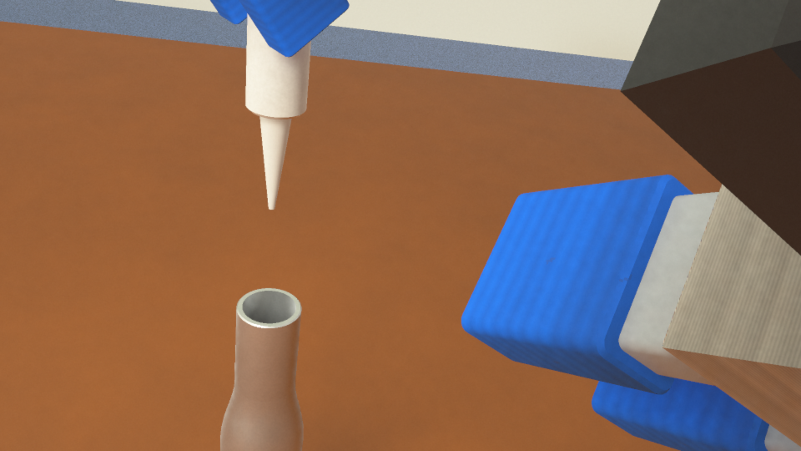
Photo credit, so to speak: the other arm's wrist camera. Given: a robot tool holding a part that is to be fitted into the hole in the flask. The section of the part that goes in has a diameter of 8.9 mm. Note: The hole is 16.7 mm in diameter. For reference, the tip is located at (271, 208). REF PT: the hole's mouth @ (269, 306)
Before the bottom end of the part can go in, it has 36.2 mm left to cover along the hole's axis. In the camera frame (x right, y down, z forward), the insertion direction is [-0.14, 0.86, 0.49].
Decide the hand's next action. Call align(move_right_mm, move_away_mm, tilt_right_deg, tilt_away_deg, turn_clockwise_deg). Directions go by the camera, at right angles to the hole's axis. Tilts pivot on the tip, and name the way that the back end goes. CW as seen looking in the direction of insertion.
align(0.9, 1.0, 0, 0, 0)

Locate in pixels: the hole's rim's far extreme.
(270, 290)

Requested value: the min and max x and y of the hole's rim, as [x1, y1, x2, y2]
[242, 290, 296, 323]

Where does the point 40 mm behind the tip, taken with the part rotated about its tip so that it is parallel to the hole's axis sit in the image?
(278, 73)

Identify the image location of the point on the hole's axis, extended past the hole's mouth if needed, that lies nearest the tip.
(274, 206)

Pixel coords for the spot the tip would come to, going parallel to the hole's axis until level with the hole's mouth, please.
(266, 308)
